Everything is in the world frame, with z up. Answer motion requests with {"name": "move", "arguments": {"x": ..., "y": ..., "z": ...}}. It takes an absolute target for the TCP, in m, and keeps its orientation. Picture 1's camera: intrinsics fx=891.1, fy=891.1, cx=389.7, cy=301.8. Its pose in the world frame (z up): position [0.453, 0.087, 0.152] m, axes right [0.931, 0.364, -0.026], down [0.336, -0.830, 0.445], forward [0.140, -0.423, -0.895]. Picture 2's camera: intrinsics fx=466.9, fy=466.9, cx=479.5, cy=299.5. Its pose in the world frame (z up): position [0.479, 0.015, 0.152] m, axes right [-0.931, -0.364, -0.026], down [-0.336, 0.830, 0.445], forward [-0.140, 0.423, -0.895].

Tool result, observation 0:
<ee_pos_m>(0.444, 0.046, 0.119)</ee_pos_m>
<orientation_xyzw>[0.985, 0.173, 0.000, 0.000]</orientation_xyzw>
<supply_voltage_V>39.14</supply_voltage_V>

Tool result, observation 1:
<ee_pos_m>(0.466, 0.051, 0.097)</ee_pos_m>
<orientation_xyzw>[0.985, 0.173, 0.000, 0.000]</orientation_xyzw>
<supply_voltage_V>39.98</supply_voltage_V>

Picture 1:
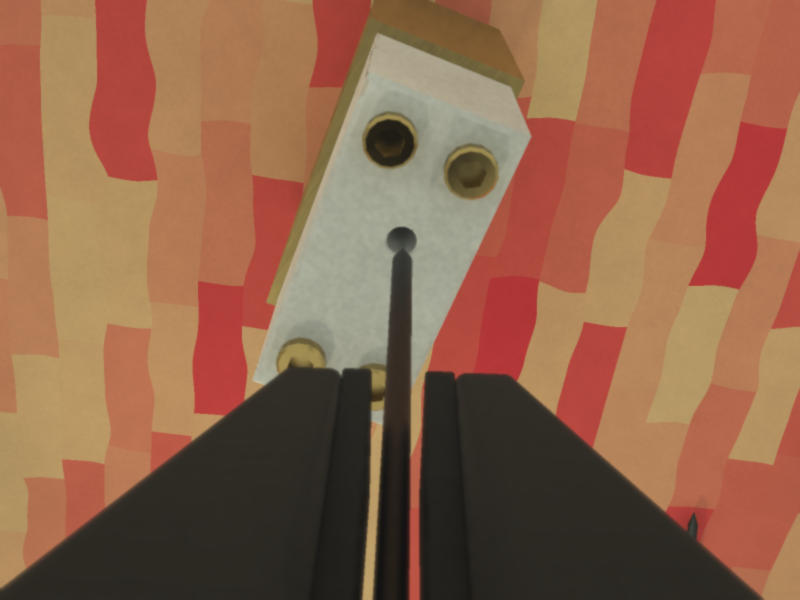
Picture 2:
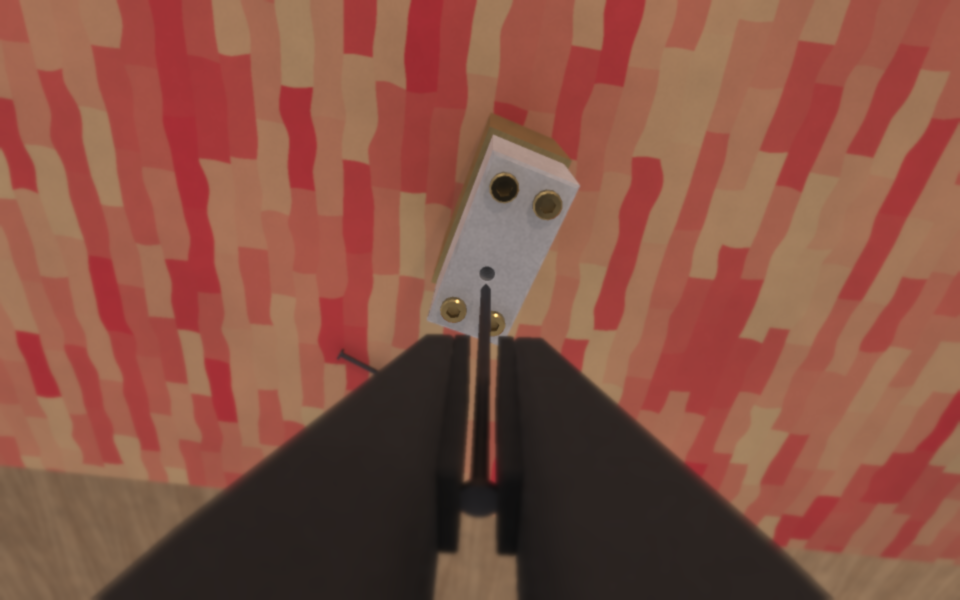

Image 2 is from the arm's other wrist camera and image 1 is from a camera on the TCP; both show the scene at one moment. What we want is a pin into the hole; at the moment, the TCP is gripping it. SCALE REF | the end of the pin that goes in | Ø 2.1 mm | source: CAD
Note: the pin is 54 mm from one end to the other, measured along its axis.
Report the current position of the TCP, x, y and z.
(0.466, 0.051, 0.097)
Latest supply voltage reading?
39.98 V
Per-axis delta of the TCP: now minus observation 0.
(0.022, 0.005, -0.022)
